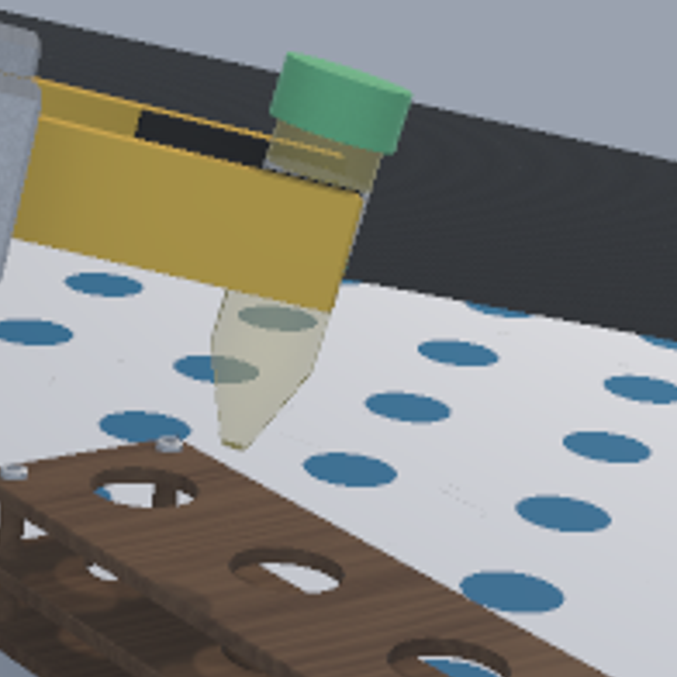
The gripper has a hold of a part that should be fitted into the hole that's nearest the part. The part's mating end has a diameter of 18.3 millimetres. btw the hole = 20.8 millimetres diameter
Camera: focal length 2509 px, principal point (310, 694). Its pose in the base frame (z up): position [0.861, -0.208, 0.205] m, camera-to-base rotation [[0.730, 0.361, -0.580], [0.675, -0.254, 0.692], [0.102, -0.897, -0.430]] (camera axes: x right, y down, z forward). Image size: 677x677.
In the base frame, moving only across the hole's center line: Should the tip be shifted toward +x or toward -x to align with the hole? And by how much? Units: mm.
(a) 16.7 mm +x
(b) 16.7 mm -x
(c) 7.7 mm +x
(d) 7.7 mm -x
c
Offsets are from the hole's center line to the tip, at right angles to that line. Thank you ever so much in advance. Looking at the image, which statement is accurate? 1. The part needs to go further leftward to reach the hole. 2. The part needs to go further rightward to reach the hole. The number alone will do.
2
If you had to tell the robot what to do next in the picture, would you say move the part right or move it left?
I'd say move it right.
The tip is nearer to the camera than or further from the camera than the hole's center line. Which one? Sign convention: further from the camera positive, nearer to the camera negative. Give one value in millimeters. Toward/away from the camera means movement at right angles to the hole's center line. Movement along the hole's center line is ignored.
-1.3
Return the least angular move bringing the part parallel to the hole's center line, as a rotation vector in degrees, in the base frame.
[13, -4, 0]
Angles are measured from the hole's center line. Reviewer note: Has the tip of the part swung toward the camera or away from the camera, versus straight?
The tip has swung 6.6° toward the camera.
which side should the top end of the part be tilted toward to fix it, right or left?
left
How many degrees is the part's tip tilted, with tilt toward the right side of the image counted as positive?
-11.6°
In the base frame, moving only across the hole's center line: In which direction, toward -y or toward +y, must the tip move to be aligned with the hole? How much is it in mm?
8.6 mm +y
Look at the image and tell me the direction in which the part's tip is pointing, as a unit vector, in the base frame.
[-0.08, -0.22, -0.97]
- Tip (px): (233, 445)
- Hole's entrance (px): (286, 569)
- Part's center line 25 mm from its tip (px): (276, 308)
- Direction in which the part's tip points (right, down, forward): [-0.30, 0.90, 0.31]
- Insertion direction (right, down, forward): [-0.10, 0.90, 0.43]
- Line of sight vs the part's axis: 76.7°
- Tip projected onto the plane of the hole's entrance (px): (221, 565)
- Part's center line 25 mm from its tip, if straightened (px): (246, 306)
